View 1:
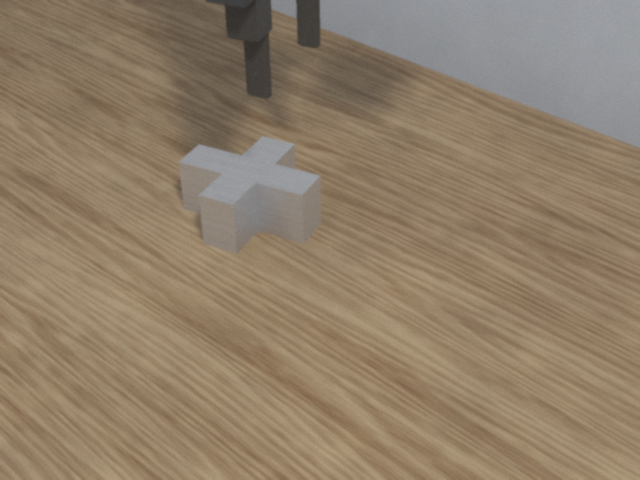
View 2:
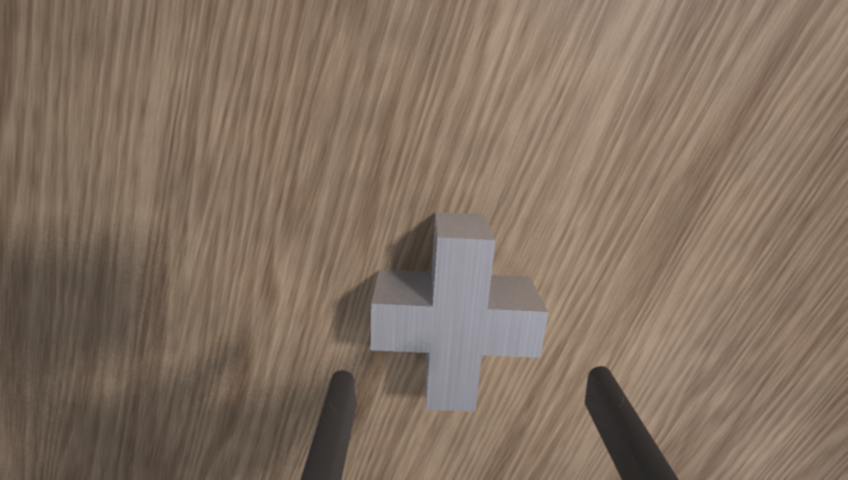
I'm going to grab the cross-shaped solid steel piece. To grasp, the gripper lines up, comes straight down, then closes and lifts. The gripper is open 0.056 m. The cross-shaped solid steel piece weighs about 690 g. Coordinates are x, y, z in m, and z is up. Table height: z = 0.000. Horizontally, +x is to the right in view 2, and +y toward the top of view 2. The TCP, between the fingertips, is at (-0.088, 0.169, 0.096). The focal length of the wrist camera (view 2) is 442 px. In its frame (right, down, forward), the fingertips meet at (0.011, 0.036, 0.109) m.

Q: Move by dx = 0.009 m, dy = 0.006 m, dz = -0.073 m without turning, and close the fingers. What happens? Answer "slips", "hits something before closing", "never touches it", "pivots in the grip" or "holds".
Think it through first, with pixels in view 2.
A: Open fingertips: (404, 253) and (546, 250)
Their height above the table: 0.023 m
Way in: clear.
The fingers overlap it by 0.009 m from their tips.
Width at the pads: 0.022 m
Once gripped, the pads press on it about 10° from head-on.
Weight: about 690 g
Center of mass: (455, 311), 0.030 m horizontally from the middle of where it's gripped
That's more twist than the pads can resist.
Answer: pivots in the grip

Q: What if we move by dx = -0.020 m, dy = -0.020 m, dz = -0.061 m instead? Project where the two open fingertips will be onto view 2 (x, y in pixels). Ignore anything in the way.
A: (328, 327) and (472, 325)

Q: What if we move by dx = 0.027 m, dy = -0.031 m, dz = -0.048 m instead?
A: (451, 370) and (602, 368)
